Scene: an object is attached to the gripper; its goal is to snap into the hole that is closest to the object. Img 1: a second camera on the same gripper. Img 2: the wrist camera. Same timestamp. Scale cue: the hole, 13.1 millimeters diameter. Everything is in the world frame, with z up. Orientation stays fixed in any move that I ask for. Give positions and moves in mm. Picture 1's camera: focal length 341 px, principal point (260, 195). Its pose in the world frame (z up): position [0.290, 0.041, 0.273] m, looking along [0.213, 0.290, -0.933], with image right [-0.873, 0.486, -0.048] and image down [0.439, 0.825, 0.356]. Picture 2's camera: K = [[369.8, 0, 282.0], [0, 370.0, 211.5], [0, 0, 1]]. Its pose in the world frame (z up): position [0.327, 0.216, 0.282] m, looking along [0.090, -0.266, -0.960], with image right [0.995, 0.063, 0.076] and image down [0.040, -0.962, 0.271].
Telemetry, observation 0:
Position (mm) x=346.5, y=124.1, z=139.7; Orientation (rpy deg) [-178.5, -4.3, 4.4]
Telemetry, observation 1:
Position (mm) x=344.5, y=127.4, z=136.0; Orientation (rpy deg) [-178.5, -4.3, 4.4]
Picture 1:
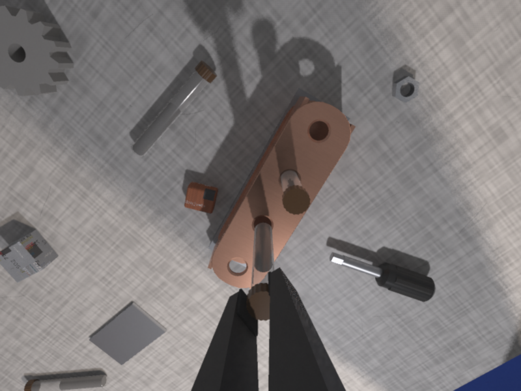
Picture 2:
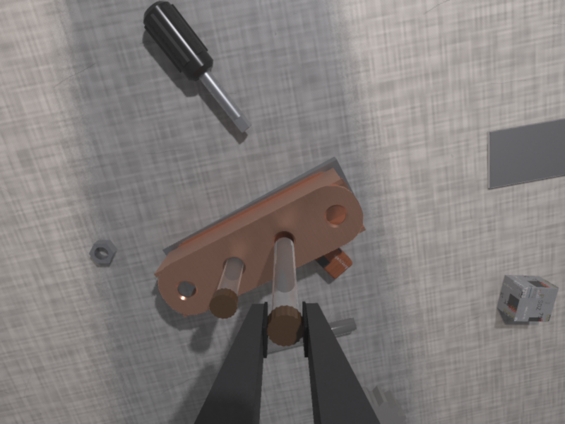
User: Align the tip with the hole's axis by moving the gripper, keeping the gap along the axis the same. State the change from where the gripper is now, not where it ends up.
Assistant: x=0.1, y=-0.8, z=0.0
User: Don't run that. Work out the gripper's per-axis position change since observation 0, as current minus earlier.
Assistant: x=-2.0, y=3.3, z=-3.7
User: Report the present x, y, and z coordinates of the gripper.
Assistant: x=344.5, y=127.4, z=136.0
